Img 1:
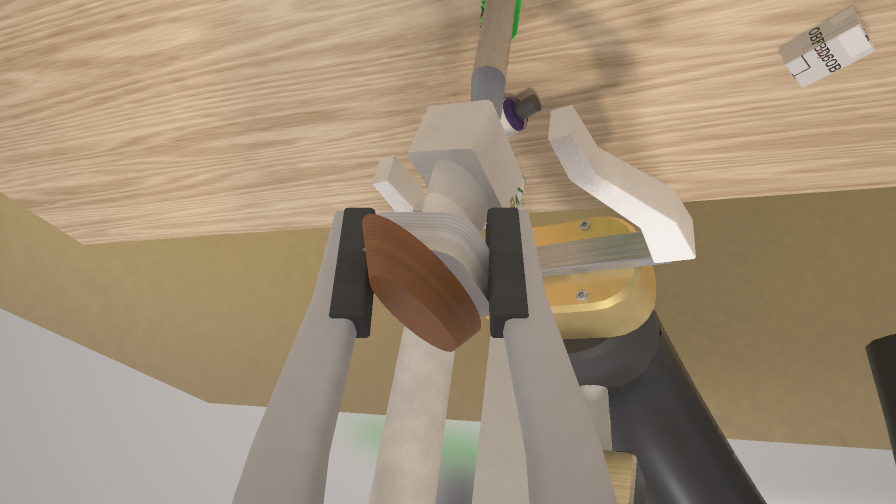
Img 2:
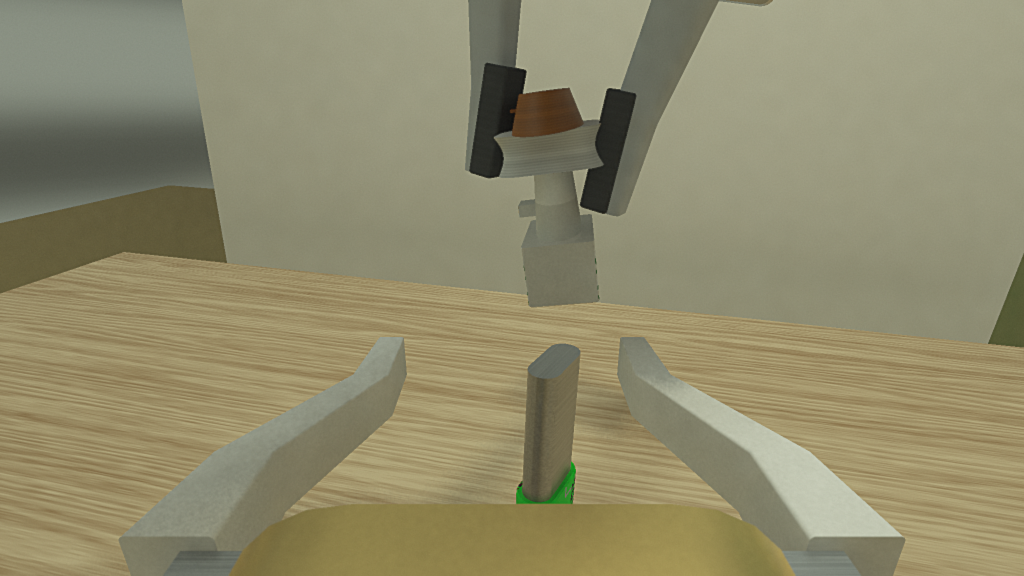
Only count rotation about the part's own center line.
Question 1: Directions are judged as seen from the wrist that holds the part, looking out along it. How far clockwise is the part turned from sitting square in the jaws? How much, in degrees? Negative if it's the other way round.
-24
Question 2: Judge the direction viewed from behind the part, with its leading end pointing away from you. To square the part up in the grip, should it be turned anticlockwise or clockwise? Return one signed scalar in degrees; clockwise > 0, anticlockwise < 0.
24
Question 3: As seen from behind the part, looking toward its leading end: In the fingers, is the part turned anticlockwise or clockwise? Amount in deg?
24 degrees anticlockwise
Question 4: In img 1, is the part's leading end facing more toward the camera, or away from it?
Away
